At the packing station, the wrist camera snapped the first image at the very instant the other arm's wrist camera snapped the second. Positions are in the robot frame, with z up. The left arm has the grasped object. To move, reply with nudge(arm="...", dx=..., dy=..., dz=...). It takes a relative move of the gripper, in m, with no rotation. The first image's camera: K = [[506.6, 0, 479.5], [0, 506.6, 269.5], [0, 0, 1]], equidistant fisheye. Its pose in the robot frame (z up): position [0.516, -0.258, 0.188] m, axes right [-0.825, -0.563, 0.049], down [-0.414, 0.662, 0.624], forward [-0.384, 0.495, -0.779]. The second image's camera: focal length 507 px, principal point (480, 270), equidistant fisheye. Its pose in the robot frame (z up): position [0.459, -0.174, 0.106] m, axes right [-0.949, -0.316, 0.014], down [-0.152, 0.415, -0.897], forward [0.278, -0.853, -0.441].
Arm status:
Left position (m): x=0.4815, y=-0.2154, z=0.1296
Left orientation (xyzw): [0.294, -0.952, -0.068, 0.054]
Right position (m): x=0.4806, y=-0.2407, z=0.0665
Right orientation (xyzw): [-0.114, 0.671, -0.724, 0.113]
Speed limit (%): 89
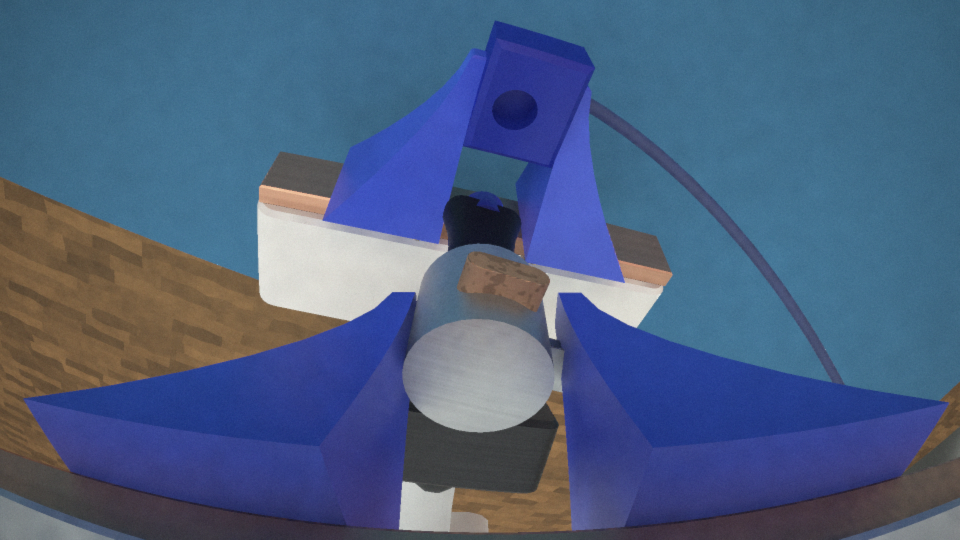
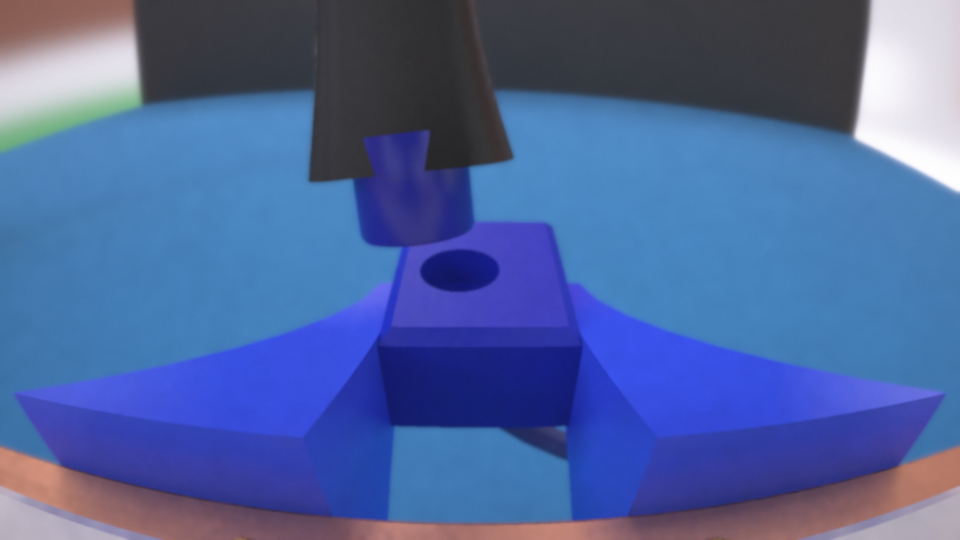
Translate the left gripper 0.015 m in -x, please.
nudge(arm="left", dx=-0.0150, dy=0.0000, dz=0.0000)

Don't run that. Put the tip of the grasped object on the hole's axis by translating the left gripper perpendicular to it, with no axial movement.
nudge(arm="left", dx=0.0035, dy=-0.0188, dz=0.0022)
